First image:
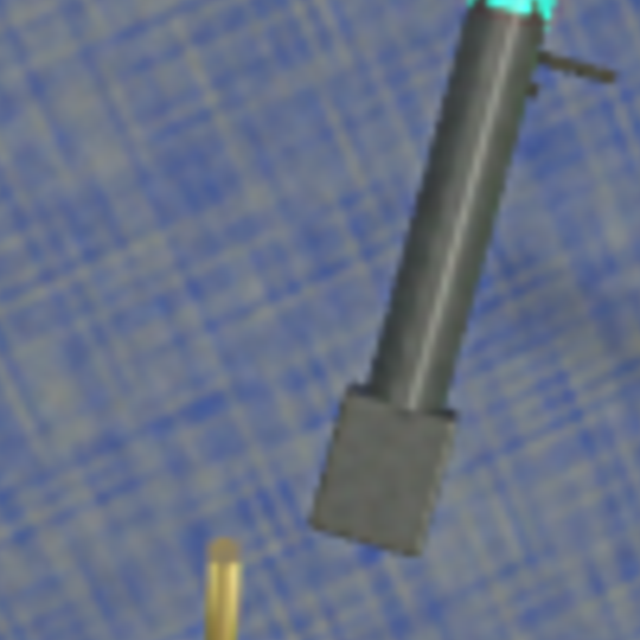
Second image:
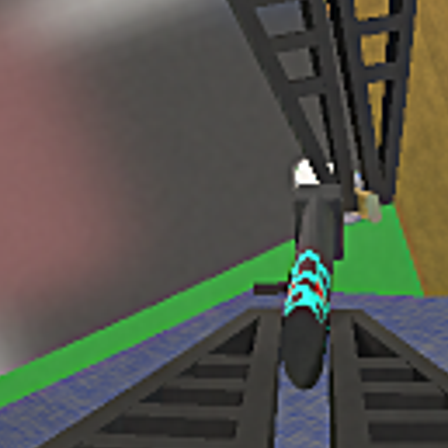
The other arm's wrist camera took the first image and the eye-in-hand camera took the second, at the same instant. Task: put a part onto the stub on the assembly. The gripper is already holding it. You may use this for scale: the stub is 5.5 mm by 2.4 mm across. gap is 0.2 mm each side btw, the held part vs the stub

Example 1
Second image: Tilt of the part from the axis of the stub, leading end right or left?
Right

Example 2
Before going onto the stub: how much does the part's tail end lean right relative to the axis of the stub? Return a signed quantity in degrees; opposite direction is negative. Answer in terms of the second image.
-11

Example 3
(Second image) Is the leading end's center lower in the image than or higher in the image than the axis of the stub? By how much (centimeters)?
0.05 cm lower

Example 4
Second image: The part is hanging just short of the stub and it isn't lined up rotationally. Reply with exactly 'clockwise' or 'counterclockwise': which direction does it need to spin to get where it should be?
counterclockwise

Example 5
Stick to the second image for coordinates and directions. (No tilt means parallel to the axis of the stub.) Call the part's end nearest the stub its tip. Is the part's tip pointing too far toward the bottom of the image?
No

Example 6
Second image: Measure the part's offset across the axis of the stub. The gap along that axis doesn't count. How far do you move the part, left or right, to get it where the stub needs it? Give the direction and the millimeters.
10.2 mm right

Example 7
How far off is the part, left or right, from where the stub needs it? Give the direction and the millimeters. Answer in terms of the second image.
10.2 mm left

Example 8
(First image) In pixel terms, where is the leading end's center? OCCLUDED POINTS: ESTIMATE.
[367, 533]

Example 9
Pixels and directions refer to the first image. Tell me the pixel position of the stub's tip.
[224, 551]

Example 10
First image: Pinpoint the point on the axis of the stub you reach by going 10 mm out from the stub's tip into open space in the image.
[227, 419]

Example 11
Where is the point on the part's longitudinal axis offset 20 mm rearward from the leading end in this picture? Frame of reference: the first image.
[442, 261]

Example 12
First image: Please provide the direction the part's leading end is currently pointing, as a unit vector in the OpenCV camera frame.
[-0.26, 0.96, 0.07]

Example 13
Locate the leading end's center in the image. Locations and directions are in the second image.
[321, 213]

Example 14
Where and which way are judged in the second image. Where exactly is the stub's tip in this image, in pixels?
[373, 208]

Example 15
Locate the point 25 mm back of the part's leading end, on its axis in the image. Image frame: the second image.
[314, 261]

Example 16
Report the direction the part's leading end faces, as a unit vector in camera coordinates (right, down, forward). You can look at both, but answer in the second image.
[0.10, -0.21, 0.97]

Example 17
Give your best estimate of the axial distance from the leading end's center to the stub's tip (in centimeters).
0.23

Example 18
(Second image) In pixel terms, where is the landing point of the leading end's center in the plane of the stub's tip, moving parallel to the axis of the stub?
[319, 211]

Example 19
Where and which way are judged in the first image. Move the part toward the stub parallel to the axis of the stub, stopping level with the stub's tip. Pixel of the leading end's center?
[365, 562]

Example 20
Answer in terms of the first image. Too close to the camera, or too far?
Too close.

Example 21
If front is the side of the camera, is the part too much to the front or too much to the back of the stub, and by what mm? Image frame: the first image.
Too much to the front, 1.1 mm.

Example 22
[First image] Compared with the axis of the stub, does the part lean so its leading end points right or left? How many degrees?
13 degrees left

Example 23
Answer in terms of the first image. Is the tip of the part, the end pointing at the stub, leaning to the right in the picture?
No
